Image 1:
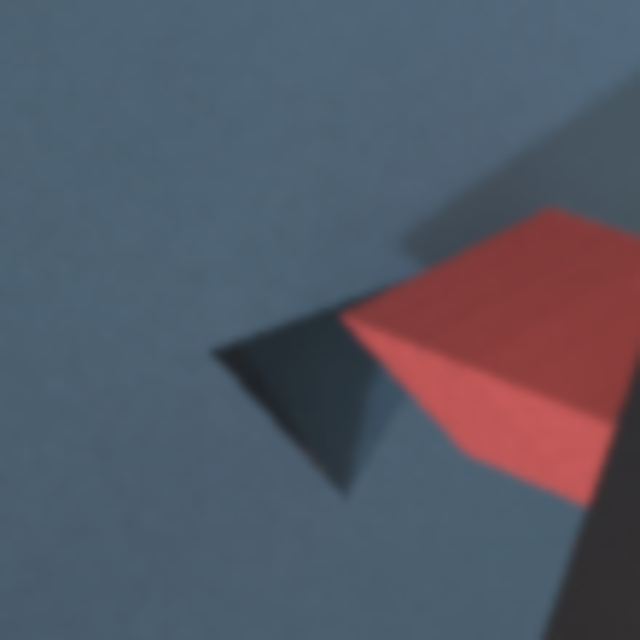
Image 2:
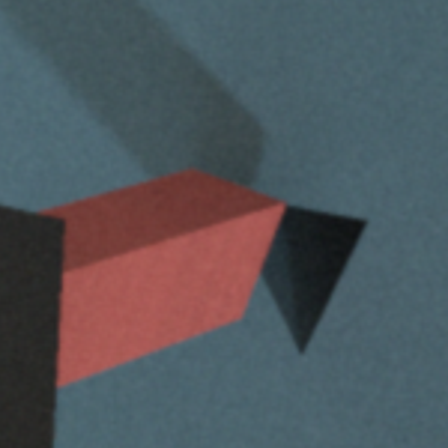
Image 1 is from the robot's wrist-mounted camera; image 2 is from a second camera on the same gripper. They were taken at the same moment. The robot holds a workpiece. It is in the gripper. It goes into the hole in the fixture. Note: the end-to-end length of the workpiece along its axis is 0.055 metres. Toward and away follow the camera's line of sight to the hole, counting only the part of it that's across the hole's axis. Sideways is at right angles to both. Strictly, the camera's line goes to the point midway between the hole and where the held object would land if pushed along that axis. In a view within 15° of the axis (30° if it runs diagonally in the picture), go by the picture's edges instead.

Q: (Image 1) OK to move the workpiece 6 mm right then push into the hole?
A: Not yet. That move goes the wrong way. Tilt the workpiece's back end 17 degrees left and 6 degrees away from the camera, pivoting on its tip. Move the workpiece 6 mm left. Then slide it straight in.
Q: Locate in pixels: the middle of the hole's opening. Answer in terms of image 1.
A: (353, 365)
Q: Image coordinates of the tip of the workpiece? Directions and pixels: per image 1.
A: (449, 321)
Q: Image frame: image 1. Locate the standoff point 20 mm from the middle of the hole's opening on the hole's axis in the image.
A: (491, 551)
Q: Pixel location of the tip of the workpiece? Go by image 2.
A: (243, 227)
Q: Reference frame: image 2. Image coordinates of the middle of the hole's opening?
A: (295, 256)
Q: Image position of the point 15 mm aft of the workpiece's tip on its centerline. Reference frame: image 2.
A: (128, 264)
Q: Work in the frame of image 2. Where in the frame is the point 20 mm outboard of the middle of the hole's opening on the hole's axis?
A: (188, 339)
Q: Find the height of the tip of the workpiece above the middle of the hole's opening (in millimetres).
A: 2
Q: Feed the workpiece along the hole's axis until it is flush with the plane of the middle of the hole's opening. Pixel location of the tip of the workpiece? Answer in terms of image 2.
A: (255, 218)
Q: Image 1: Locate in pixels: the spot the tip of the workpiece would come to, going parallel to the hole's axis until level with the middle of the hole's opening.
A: (433, 301)
